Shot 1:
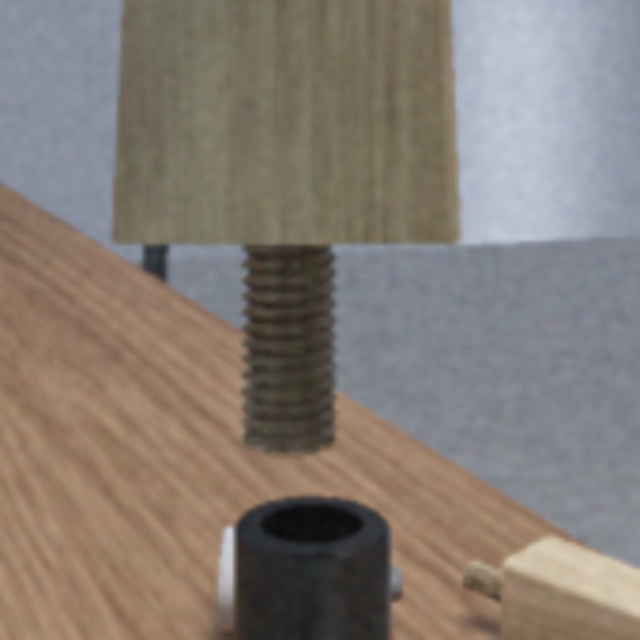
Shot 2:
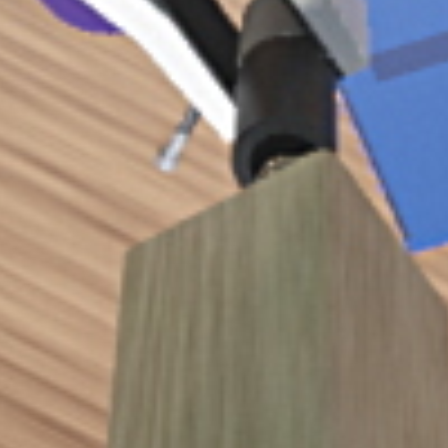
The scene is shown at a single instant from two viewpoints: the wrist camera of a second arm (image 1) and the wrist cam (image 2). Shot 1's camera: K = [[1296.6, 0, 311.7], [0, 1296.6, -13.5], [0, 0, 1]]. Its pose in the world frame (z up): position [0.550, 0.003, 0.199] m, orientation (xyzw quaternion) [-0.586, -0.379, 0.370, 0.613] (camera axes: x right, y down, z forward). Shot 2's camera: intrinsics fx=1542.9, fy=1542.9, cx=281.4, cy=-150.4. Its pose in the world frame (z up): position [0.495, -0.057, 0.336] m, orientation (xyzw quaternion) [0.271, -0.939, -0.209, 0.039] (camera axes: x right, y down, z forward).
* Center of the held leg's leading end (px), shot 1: [289, 442]
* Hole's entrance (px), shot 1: [312, 523]
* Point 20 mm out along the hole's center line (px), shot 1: [312, 328]
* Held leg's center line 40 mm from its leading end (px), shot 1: [289, 48]
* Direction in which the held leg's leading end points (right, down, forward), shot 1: [0.00, 1.00, -0.02]
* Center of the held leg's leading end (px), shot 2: [290, 183]
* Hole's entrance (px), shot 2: [284, 163]
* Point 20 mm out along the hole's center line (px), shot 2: [282, 249]
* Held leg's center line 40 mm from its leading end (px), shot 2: [287, 384]
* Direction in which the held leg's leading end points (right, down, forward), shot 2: [0.02, -0.40, 0.92]
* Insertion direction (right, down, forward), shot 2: [0.02, -0.40, 0.92]
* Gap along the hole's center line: 0.89 cm
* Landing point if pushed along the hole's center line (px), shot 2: [291, 147]
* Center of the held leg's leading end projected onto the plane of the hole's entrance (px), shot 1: [289, 530]
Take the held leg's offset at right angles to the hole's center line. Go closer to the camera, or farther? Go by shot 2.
Farther.
